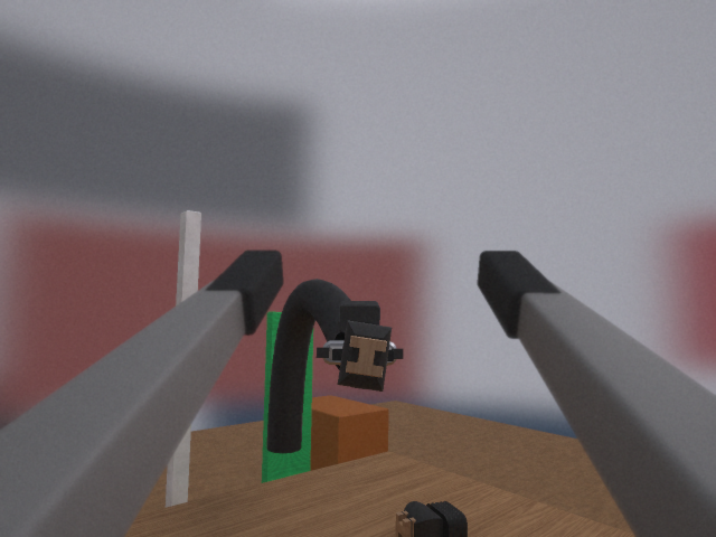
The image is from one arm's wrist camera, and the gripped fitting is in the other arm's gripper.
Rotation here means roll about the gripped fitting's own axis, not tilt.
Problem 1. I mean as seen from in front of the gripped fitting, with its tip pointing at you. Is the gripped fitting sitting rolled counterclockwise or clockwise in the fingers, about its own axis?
clockwise
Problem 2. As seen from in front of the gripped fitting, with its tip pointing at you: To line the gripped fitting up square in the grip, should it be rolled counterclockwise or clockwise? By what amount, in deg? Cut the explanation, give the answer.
8° counterclockwise
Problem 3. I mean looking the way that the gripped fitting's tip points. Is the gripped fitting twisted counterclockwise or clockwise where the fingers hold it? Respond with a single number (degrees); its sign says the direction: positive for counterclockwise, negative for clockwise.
8
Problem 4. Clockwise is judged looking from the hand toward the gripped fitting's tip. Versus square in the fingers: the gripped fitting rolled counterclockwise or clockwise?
counterclockwise
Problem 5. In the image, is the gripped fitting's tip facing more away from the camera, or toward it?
toward
